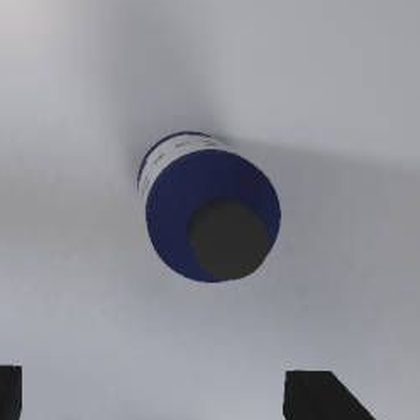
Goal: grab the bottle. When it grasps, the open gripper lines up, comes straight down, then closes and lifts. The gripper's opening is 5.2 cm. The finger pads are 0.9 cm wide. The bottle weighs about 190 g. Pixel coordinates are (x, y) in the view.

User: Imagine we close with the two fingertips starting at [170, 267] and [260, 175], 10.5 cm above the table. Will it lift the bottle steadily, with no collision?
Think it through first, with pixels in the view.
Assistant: Way in: clear.
The fingers overlap it by 2.1 cm from their tips.
Width at the pads: 2.8 cm
Once gripped, the pads press on it head-on.
Weight: about 190 g
Center of mass: [201, 201], 0.4 cm horizontally from the middle of where it's gripped
The pads can hold that.
Answer: Yes
